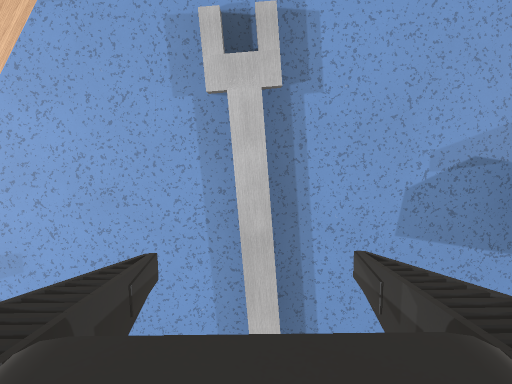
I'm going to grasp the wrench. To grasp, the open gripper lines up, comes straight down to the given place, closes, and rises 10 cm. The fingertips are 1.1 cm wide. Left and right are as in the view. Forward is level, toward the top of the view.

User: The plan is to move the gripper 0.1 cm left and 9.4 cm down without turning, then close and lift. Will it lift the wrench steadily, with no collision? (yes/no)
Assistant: yes
